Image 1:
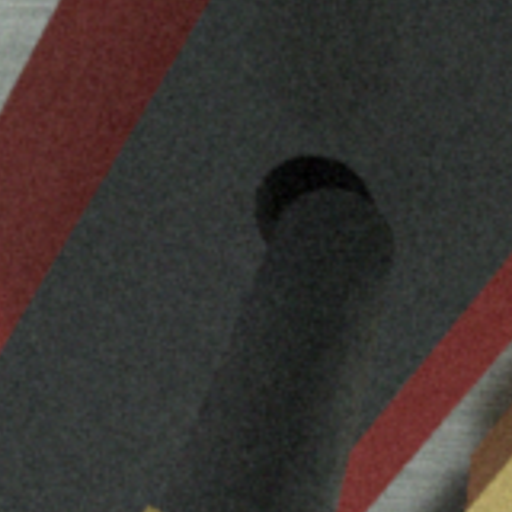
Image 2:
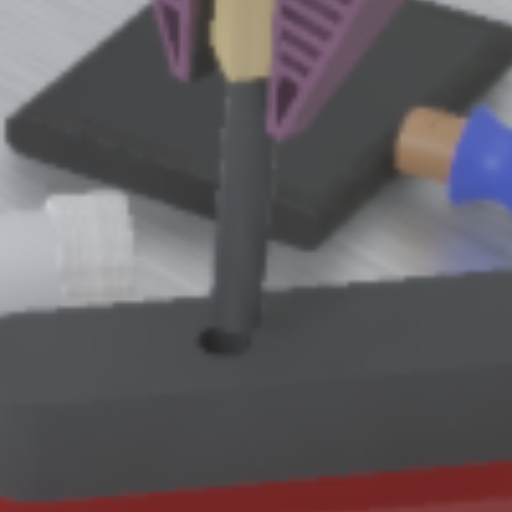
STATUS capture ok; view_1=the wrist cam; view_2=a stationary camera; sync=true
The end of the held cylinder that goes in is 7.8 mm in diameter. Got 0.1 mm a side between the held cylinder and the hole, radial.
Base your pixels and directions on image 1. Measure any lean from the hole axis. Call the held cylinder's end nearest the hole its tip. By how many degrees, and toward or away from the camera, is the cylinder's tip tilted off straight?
2 degrees, away from the camera.

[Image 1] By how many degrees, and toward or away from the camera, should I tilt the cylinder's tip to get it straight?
2 degrees, toward the camera.

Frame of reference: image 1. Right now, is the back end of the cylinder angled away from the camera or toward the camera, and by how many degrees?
Toward the camera, 2 degrees

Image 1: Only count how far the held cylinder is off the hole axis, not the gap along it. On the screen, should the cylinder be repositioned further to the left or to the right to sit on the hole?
It should be repositioned further to the left.

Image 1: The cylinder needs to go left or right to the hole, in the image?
Left
